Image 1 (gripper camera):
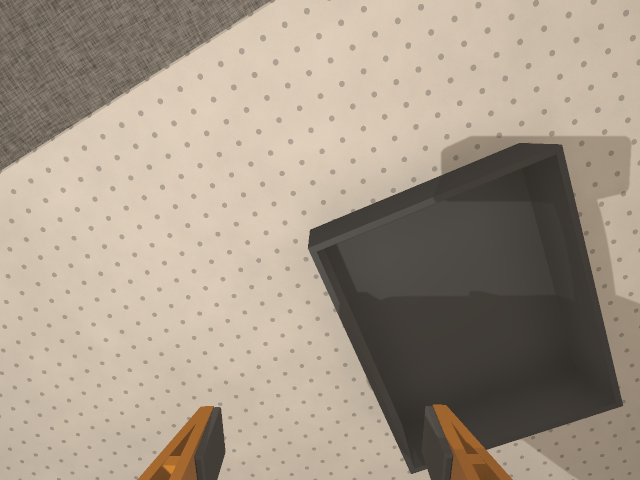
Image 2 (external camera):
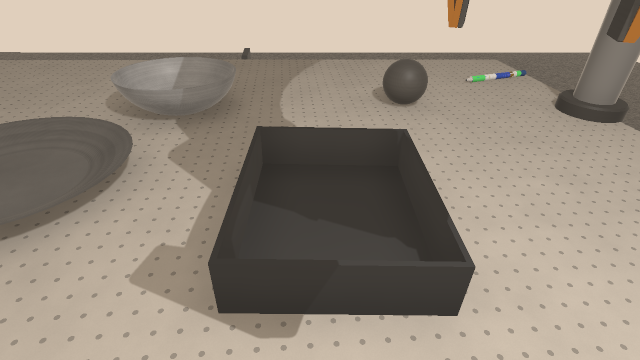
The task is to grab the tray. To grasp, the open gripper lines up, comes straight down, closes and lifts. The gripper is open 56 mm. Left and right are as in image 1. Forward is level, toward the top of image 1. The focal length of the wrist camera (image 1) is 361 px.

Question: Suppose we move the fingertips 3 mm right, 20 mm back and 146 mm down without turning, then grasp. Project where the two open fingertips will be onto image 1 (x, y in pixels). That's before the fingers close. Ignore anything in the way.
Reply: [284, 286] and [366, 285]

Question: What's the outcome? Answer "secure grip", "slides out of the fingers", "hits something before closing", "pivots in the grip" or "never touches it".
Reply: secure grip
